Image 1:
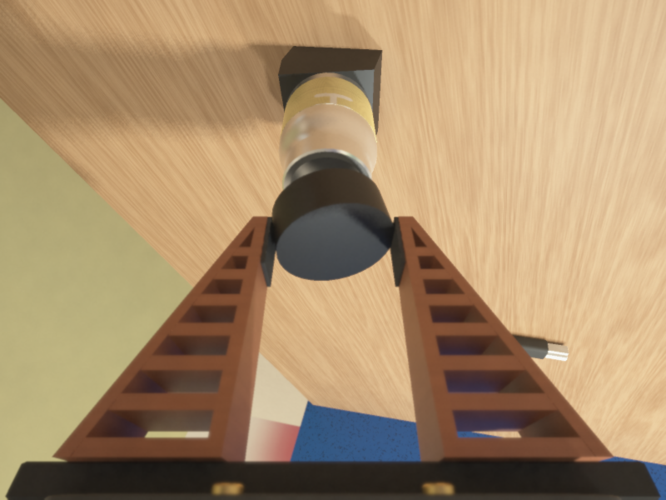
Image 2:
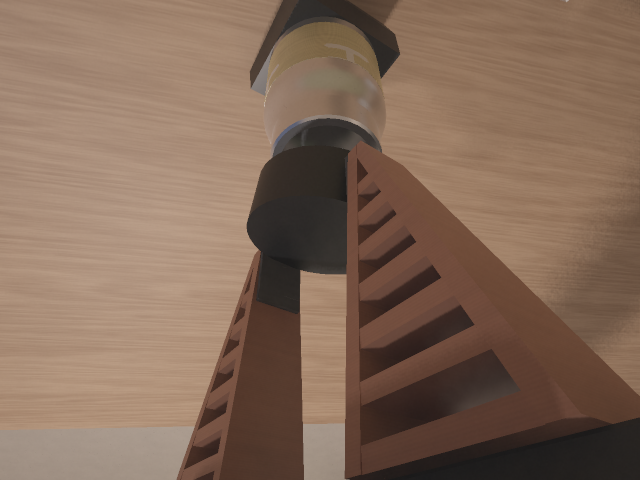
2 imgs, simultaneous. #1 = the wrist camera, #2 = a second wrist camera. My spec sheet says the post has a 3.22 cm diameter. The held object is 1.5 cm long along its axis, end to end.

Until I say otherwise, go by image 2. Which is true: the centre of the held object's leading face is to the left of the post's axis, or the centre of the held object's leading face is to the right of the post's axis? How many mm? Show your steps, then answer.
Leading end at (326, 193), post at (326, 164)
Gap along the axis ≈ 11.7 mm
Pushed straight on, it lands at (325, 164)
Its miss has a component of 0.7 px to the left
Scale that way ≈ 3.5 px/mm
Offset = 0.7 / 3.5 = 0.2 mm
So: Left, 0.2 mm
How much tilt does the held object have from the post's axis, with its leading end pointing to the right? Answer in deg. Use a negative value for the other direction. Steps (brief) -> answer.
Leading end at (326, 193)
10 mm back along its center line: (321, 224)
If it were straight, that would be at (327, 221)
The difference has a component of 6.0 px to the left
At about 3.92 px/mm, that's 6.0 / 3.92 = 1.5 mm
Its back end leans asin(1.5 / 10) = 9° that way, so its leading end points to the right
So: 9
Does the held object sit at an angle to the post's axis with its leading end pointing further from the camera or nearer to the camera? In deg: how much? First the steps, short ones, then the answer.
Leading end at (326, 193)
10 mm back along its center line: (321, 224)
If it were straight, that would be at (327, 221)
The difference has a component of 3.3 px further from the camera
At about 2.59 px/mm, that's 3.3 / 2.59 = 1.3 mm
Its back end leans asin(1.3 / 10) = 7° that way, so its leading end points nearer to the camera
So: Nearer, 7 degrees
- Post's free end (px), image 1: (327, 189)
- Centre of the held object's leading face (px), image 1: (327, 212)
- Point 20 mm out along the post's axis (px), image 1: (326, 230)
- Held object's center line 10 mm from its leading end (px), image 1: (333, 234)
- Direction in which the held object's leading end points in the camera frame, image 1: [-0.19, -0.78, 0.60]
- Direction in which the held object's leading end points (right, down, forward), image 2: [0.14, -0.85, 0.51]
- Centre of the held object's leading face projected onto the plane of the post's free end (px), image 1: (327, 189)
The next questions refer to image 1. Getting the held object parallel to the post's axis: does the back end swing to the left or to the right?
Left
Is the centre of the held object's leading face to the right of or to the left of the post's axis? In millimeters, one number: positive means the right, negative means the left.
0.1
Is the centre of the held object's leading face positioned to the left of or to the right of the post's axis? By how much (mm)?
Right, 0.1 mm
